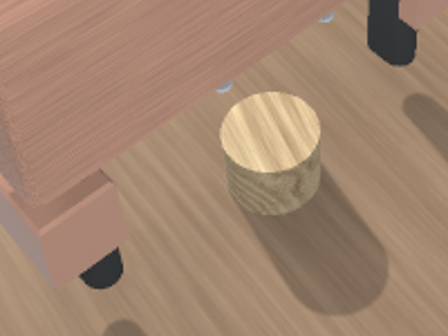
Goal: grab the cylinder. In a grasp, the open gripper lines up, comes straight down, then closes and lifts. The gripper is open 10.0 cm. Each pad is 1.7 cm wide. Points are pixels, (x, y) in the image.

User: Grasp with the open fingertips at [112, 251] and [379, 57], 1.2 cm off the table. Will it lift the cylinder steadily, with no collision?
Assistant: Yes
